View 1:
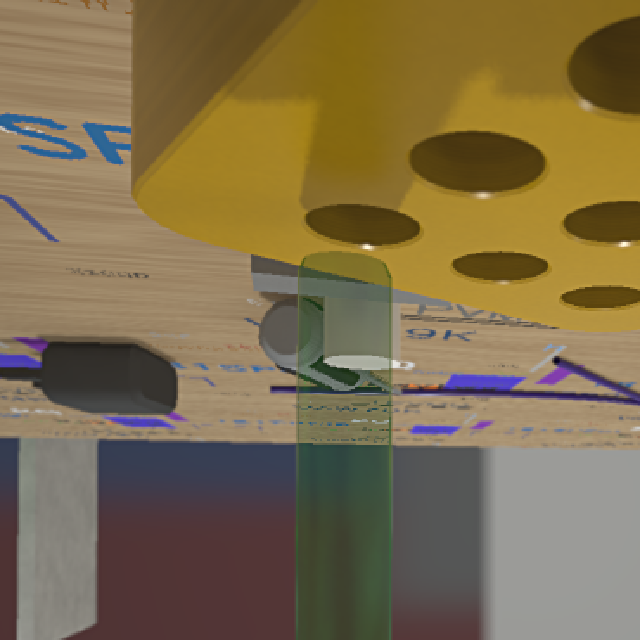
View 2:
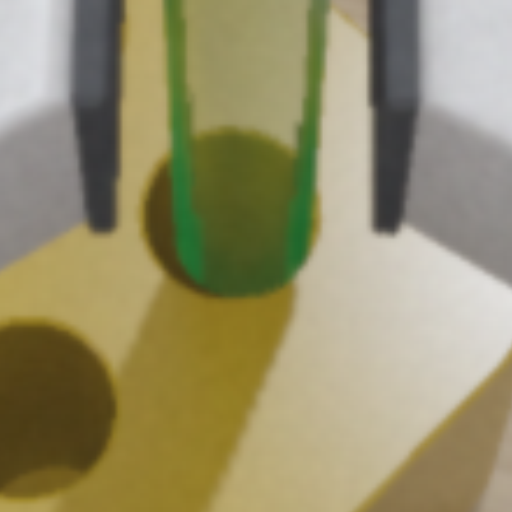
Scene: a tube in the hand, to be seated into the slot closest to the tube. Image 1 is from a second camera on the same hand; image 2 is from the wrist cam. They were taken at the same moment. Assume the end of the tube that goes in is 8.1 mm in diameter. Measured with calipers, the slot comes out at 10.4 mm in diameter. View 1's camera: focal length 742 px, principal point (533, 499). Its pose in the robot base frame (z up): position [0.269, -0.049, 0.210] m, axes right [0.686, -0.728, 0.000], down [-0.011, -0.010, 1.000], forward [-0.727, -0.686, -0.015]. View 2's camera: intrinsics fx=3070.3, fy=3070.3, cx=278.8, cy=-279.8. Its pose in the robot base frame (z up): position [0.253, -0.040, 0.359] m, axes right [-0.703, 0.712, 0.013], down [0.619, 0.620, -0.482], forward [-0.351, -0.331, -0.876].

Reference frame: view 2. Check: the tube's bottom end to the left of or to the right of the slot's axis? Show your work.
Leading end at (244, 237), slot at (230, 212)
Gap along the axis ≈ 4.4 mm
Pushed straight in, it lands at (243, 262)
Its miss has a component of 13.6 px to the right
Scale that way ≈ 16.78 px/mm
Offset = 13.6 / 16.78 = 0.8 mm
Final answer: Right
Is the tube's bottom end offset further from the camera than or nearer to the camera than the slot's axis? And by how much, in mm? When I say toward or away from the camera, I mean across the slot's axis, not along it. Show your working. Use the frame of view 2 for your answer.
View 2: leading end at (244, 237), slot at (230, 212)
View 1: leading end at (345, 265), slot at (363, 228)
Let g be the gap along the axis, d the offset away from view 2's camera, and s the offset to the right in view 2
s ≈ 0.8 mm
In view 2 it looks -1.4 mm out along the axis: 0.34 g + 0.94 d - 0.01 s = -1.4
In view 1 it looks 3.2 mm out along the axis: 0.94 g + 0.34 d + 0.09 s = 3.2
Solving: g = 4.4 mm, d = -3.1 mm
Final answer: 3.1 mm nearer
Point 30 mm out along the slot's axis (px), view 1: (362, 553)
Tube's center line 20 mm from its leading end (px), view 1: (344, 491)
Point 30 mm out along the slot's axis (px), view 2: (229, 12)
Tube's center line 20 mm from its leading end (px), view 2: (245, 109)
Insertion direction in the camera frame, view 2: [-0.01, 0.48, 0.88]
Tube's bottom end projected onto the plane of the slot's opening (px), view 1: (345, 215)
